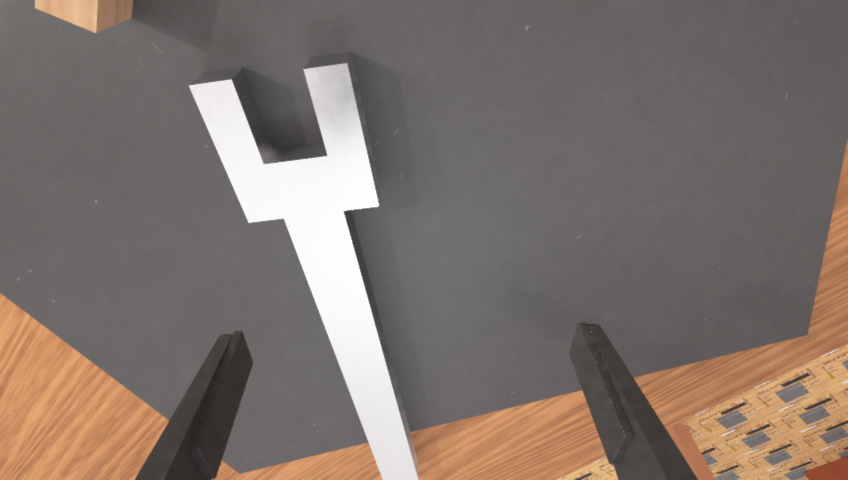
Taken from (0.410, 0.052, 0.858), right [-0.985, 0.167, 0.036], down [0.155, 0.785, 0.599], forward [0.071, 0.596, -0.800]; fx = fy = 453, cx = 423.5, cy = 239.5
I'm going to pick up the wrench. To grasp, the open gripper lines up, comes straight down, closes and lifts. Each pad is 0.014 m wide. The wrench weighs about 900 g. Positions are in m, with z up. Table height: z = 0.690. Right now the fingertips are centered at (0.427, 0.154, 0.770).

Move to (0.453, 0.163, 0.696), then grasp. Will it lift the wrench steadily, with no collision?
No
